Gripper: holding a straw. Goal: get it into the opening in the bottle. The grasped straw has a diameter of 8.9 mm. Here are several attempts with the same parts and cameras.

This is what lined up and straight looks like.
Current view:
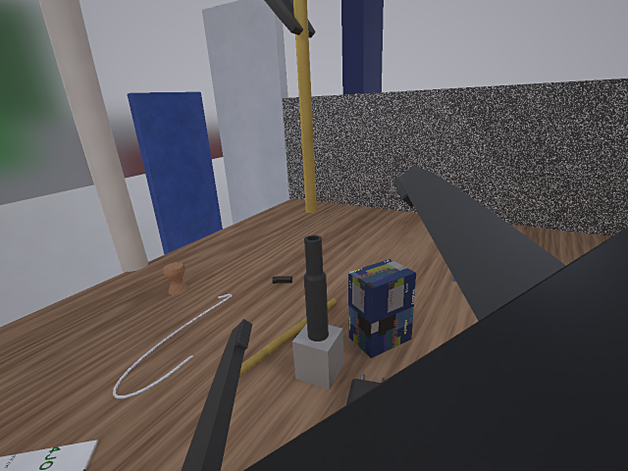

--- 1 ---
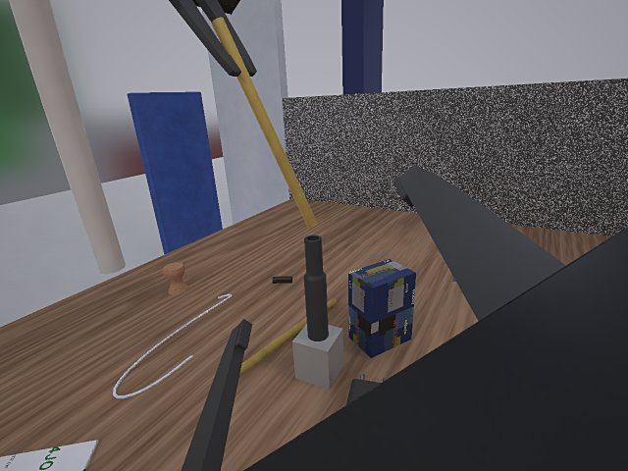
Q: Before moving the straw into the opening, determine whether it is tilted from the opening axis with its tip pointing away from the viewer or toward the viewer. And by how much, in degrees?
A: Toward, 4°
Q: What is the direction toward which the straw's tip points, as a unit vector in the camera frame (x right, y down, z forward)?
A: [0.41, 0.87, 0.29]

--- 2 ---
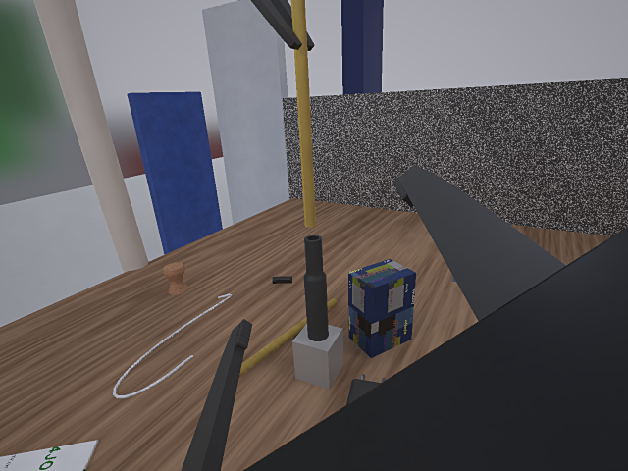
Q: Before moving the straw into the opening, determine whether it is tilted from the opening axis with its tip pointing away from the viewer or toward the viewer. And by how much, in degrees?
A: Toward, 2°
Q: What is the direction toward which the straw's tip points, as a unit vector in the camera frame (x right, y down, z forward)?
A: [0.05, 0.94, 0.35]
